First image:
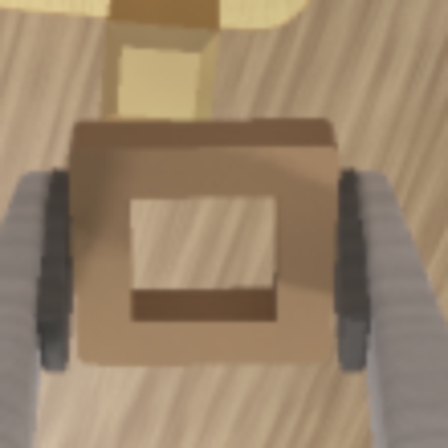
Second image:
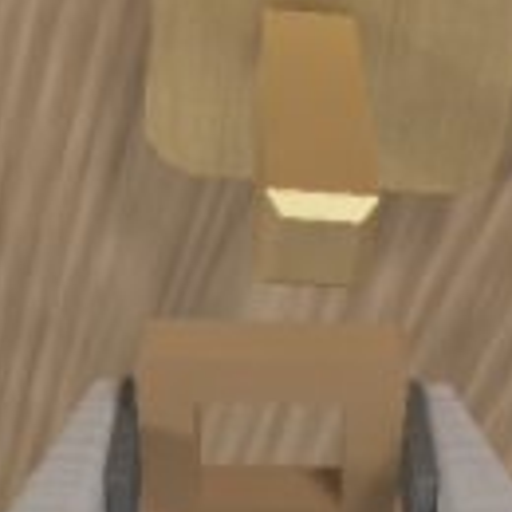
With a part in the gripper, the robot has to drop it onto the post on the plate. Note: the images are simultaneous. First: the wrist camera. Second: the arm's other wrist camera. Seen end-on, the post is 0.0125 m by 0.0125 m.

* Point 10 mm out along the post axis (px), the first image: [154, 130]
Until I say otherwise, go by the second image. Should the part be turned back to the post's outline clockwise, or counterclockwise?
clockwise
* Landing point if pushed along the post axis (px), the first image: [206, 89]
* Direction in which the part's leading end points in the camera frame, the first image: [-0.01, -0.31, 0.95]
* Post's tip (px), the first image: [158, 84]
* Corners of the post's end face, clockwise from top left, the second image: [282, 216], [360, 222], [350, 285], [274, 279]
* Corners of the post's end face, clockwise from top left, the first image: [121, 46], [199, 53], [193, 120], [117, 114]
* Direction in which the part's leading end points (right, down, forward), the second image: [-0.01, -0.62, 0.78]
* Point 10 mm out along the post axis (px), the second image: [320, 306]
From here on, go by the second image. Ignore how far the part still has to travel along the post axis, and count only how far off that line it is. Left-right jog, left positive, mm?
-5 mm
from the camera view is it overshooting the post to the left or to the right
to the left
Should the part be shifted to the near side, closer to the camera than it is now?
No
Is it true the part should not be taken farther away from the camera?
No
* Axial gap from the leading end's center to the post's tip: 28 mm
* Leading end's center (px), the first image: [203, 229]
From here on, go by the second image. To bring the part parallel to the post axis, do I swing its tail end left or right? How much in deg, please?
2 degrees right
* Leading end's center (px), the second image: [271, 415]
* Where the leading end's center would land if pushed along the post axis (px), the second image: [268, 246]
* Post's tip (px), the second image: [317, 251]
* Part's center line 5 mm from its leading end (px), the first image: [203, 258]
